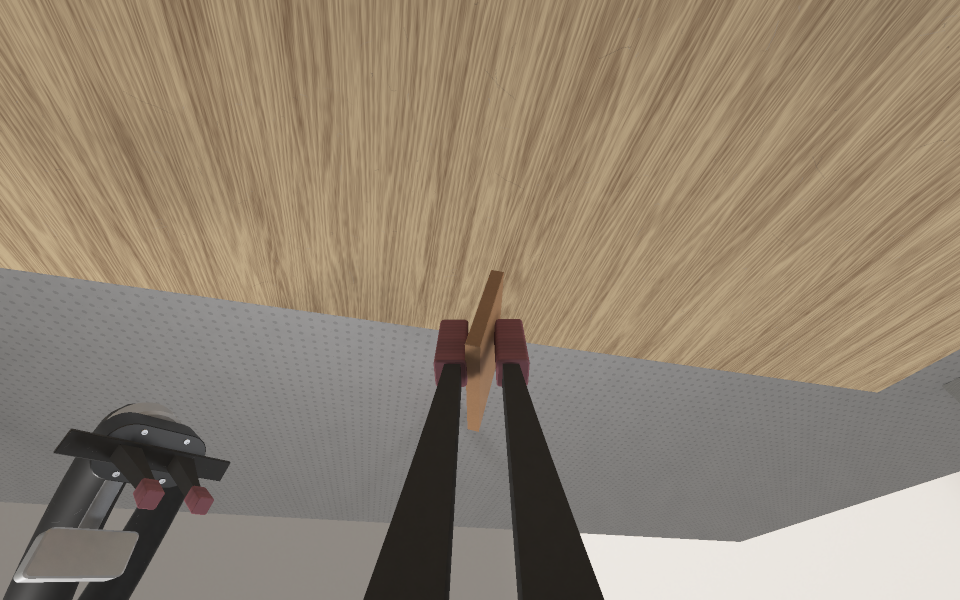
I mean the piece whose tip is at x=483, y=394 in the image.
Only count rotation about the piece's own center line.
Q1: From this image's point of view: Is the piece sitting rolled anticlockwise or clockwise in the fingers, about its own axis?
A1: clockwise
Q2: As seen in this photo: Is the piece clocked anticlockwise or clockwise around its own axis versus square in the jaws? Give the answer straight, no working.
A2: clockwise
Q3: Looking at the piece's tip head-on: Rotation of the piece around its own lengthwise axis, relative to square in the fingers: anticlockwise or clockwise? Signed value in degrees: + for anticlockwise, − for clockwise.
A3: 14
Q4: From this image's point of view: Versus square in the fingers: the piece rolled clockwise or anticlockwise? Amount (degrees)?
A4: clockwise, 14°
